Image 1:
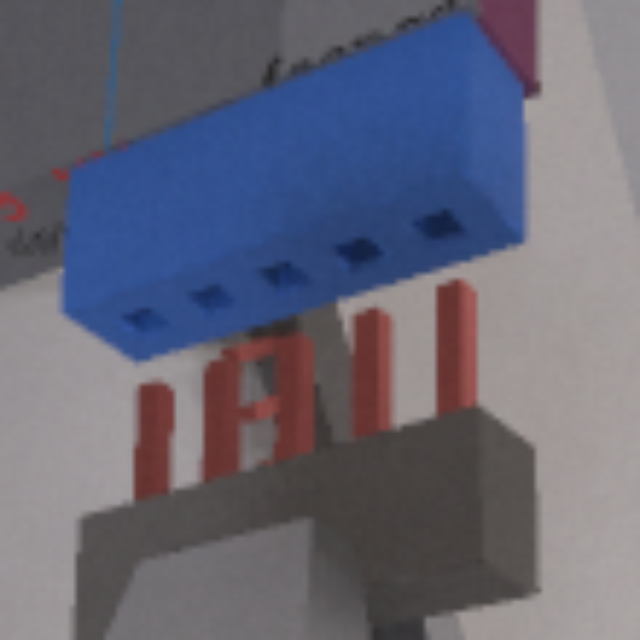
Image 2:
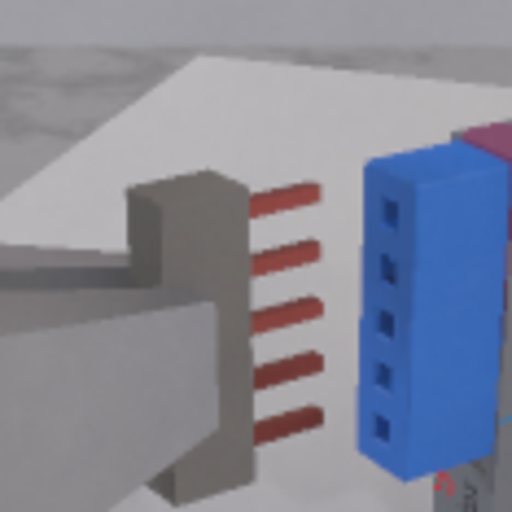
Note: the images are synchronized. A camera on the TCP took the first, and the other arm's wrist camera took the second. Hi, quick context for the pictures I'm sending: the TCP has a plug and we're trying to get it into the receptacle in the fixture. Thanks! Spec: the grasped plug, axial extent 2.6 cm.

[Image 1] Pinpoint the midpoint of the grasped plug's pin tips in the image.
(296, 341)
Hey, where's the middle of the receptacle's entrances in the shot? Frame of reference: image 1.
(282, 280)
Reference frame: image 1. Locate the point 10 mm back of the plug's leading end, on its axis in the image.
(294, 447)
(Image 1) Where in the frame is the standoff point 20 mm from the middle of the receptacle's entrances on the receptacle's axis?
(276, 481)
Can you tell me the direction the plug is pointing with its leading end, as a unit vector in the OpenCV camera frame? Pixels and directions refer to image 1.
[0.00, -0.96, 0.27]
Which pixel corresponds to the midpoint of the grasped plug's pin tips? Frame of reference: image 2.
(317, 305)
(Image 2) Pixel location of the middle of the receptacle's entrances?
(384, 325)
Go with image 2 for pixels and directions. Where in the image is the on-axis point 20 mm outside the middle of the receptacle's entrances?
(259, 359)
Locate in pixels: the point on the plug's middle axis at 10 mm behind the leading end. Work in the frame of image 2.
(254, 322)
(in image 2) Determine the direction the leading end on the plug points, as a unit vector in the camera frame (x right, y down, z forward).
[0.84, -0.19, 0.50]
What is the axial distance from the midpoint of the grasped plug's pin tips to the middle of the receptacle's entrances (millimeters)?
8.9
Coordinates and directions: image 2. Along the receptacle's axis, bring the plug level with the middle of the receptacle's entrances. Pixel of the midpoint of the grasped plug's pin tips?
(371, 291)
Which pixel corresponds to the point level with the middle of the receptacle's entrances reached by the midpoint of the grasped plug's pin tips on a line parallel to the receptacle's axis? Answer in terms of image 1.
(298, 251)
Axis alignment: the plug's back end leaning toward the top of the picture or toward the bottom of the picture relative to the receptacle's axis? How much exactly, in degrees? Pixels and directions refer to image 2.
1° down
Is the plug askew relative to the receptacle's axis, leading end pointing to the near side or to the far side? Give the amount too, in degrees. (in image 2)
1° to the far side
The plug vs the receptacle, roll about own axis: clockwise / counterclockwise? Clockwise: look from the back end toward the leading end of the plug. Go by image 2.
counterclockwise
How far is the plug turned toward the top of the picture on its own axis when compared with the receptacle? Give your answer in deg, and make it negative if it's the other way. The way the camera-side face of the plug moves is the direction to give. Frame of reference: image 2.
3
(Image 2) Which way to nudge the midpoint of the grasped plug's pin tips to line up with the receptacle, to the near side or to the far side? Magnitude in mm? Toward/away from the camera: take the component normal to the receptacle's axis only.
0.9 mm to the near side
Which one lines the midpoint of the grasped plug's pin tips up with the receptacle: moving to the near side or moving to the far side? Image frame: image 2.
near side
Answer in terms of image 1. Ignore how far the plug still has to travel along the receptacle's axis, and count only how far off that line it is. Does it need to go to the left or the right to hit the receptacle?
left
